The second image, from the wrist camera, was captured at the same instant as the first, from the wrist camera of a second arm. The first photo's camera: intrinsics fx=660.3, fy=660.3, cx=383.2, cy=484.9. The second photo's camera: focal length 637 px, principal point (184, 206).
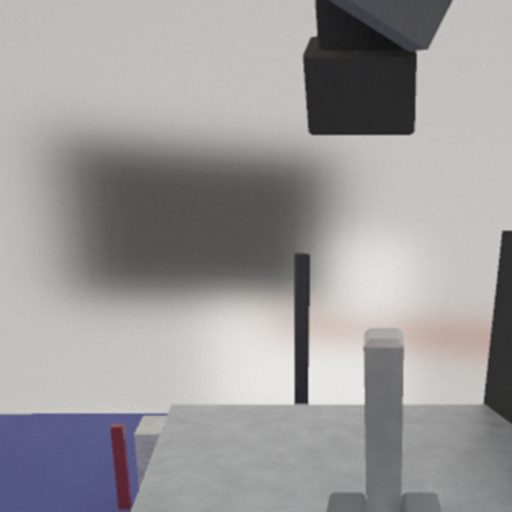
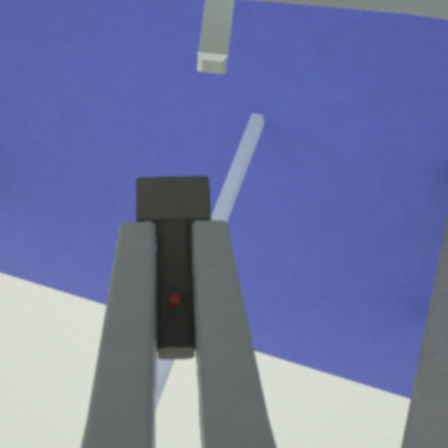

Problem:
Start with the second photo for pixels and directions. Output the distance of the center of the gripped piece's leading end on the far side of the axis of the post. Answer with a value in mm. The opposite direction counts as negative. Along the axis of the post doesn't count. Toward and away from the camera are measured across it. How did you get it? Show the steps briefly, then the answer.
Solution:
The second photo: leading end at (172, 191), post at (211, 66)
The first photo: leading end at (362, 121), post at (383, 333)
Let g be the gap along the axis, d the offset away from the second photo's camera, and s the offset to the right in the second photo
s ≈ -4.4 mm
In the second photo it looks 23.9 mm out along the axis: 0.8 g + 0.59 d + 0.01 s = 23.9
In the first photo it looks -2.8 mm across the axis (right is positive): -1.0 d - 0.05 s = -2.8
Solving: g = 27.7 mm, d = 3.0 mm
=> +3.0
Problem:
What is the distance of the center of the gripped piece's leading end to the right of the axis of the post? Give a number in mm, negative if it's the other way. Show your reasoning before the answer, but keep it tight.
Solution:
Leading end at (172, 191), post at (211, 66)
Gap along the axis ≈ 27.5 mm
Pushed straight on, it lands at (189, 72)
Its miss has a component of 21.2 px left
Scale that way ≈ 4.85 px/mm
Offset = 21.2 / 4.85 = 4.4 mm
=> -4.4
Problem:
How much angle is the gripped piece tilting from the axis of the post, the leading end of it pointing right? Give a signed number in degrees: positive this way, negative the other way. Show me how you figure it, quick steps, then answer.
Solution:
Leading end at (172, 191)
30 mm back along its center line: (176, 349)
If it were straight, that would be at (150, 348)
The difference has a component of 25.2 px right
At about 5.83 px/mm, that's 25.2 / 5.83 = 4.3 mm
Its tail end leans asin(4.3 / 30) = 8° that way, so its leading end points left
=> -8
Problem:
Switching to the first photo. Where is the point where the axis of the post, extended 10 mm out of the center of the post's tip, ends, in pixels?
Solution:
(383, 265)
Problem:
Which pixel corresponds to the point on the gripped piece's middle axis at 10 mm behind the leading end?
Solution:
(360, 30)
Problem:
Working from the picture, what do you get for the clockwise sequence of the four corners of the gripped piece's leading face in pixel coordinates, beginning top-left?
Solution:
(315, 108), (412, 107), (415, 136), (307, 136)
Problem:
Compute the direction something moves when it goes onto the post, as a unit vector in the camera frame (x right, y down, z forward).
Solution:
[0.00, 0.82, 0.57]
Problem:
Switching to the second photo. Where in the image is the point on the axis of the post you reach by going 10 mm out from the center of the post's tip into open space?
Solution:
(206, 108)
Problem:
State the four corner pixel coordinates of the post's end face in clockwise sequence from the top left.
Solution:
(202, 59), (222, 61), (221, 73), (201, 71)
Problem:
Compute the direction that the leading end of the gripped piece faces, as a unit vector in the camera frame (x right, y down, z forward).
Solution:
[-0.03, -0.91, 0.40]
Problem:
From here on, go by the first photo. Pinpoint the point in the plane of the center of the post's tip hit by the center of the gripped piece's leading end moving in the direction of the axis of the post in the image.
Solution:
(365, 322)
